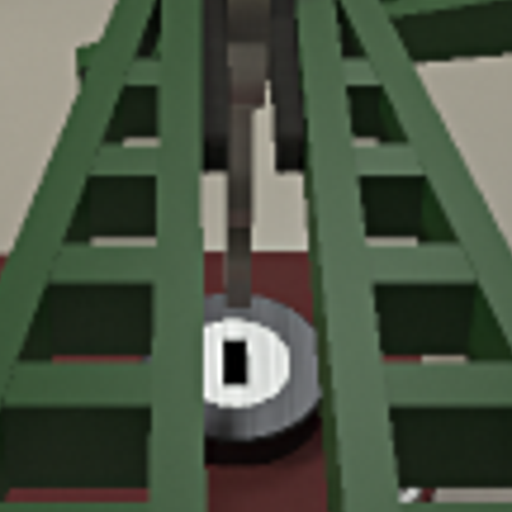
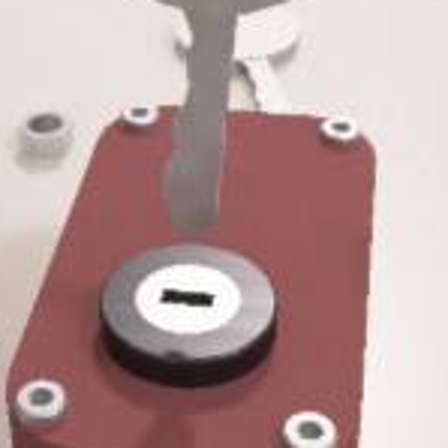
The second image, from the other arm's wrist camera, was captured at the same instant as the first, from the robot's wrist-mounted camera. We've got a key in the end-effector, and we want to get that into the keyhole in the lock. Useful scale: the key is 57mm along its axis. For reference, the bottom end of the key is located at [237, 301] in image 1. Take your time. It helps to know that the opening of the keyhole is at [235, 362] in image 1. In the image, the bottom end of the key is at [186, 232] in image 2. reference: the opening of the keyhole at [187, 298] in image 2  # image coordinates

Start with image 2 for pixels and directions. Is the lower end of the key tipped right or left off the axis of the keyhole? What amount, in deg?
left, 4°
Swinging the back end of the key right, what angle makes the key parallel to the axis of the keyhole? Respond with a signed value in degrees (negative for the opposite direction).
-4
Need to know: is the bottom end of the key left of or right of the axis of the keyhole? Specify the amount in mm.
0 mm
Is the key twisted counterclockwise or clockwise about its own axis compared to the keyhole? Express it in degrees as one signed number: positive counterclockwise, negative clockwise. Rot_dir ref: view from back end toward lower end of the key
-1
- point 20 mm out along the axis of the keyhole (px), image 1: [238, 236]
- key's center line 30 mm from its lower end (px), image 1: [241, 76]
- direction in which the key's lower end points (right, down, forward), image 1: [0.00, 0.86, 0.52]
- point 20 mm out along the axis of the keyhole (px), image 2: [186, 162]
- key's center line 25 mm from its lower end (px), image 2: [203, 45]
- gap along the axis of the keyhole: 10 mm
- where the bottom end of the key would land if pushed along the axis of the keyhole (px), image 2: [187, 298]
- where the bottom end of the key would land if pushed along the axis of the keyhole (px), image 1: [236, 362]
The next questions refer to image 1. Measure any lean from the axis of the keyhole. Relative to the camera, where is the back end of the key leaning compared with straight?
Away from the camera
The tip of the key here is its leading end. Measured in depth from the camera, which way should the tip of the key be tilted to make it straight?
Away from the camera
